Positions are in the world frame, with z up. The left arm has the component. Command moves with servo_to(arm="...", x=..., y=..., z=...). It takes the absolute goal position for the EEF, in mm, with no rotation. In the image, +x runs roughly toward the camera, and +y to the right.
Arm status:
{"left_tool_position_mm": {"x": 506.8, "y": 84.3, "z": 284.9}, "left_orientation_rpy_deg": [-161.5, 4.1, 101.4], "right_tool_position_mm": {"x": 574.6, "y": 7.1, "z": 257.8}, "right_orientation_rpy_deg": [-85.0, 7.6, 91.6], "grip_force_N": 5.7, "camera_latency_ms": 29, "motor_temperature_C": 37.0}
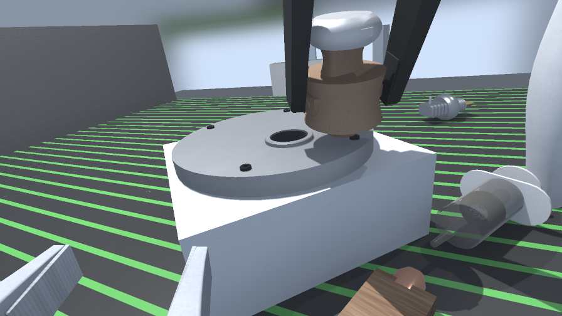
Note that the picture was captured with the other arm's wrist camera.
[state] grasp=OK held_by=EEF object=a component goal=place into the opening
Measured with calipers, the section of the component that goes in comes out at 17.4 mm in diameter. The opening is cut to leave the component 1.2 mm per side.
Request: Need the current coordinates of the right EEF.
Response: {"x": 574.6, "y": 7.1, "z": 257.8}
